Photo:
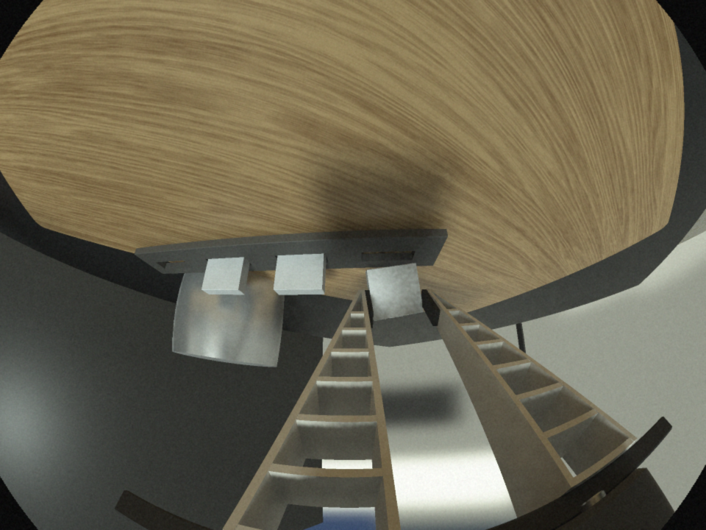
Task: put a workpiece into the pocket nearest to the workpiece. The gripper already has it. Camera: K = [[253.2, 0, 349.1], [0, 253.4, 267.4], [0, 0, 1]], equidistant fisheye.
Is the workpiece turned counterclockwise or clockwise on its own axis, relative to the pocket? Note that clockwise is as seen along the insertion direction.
Clockwise
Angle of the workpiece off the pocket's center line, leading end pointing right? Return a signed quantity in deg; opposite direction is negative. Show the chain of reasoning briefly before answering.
Leading end at (390, 267)
20 mm back along its center line: (396, 306)
If it were straight, that would be at (392, 305)
The difference has a component of 3.6 px right
At about 2.06 px/mm, that's 3.6 / 2.06 = 1.7 mm
Its tail end leans asin(1.7 / 20) = 5° that way, so its leading end points left
So: -5
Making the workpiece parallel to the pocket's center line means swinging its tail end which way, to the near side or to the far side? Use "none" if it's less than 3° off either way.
Near side
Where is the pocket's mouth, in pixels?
(387, 256)
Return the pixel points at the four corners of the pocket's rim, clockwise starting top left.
(361, 252), (415, 250), (412, 260), (361, 261)
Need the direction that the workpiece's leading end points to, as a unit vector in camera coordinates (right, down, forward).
[-0.14, -0.98, 0.10]
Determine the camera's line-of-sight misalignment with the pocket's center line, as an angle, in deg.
63°
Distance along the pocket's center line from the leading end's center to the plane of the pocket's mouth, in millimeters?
6.5 mm
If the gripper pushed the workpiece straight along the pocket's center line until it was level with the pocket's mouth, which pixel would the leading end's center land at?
(389, 255)
